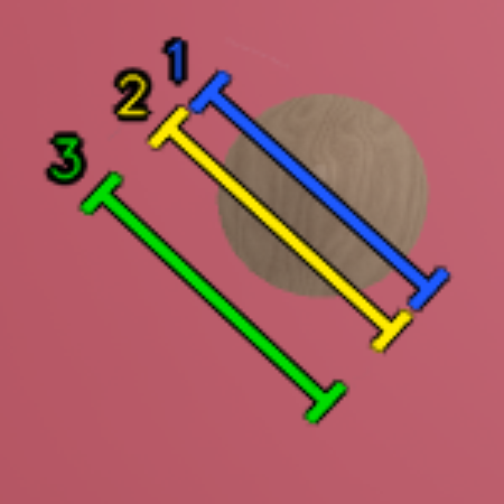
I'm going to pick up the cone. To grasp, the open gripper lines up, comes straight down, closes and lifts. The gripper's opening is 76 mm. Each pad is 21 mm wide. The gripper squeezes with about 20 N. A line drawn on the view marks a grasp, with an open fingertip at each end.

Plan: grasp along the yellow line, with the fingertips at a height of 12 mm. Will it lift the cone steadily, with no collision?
No.
